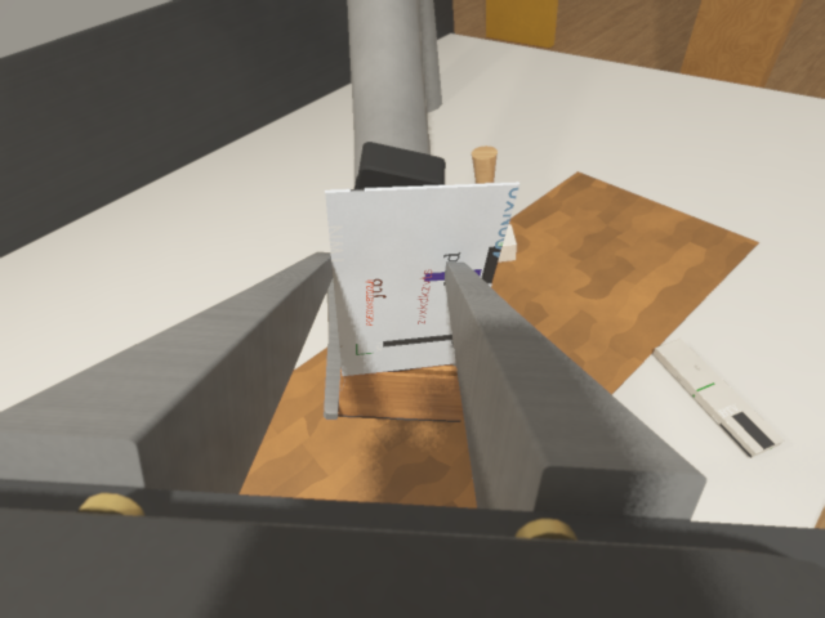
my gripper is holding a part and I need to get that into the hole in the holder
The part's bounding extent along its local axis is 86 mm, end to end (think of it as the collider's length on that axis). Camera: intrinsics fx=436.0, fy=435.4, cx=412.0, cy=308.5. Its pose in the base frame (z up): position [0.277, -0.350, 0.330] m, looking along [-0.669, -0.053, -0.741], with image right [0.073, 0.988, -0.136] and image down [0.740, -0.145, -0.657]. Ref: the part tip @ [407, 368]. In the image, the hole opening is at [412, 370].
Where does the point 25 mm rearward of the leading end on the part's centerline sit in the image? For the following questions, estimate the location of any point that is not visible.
[411, 329]

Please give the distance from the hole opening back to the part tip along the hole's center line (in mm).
2.7

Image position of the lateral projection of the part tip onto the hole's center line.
[413, 366]

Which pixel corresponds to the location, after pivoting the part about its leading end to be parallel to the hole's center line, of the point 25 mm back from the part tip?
[417, 330]

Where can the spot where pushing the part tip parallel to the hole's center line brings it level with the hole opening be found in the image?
[406, 371]

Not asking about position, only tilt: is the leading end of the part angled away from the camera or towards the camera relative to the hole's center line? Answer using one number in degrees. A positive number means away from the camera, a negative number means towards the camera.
+1.4

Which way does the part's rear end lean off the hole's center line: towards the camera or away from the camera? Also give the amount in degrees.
1.4° towards

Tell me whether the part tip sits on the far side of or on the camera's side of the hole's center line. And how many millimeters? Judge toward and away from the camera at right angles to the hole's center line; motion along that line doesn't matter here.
1.6 mm to the camera's side

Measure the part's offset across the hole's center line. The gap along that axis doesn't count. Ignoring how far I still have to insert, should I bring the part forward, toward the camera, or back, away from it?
I should bring it back.

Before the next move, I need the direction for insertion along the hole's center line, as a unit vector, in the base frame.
[0.00, -0.29, -0.96]

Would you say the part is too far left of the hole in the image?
Yes

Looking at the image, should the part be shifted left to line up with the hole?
No

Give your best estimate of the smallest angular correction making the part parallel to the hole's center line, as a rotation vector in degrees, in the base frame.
[-5, 0, 0]

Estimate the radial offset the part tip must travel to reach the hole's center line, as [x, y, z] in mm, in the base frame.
[-1.0, 2.3, -0.7]

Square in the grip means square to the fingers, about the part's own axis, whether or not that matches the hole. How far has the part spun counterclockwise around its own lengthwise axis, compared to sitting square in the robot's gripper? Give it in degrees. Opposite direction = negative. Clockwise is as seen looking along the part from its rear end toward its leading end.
+12.4

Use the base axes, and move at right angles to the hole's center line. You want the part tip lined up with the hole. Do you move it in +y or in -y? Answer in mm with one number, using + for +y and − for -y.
+2.3

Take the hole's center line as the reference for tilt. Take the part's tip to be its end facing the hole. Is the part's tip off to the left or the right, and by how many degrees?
The right, 4.8°

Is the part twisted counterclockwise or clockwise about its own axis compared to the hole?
counterclockwise

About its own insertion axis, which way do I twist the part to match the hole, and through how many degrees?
Clockwise, through 8.5 degrees.
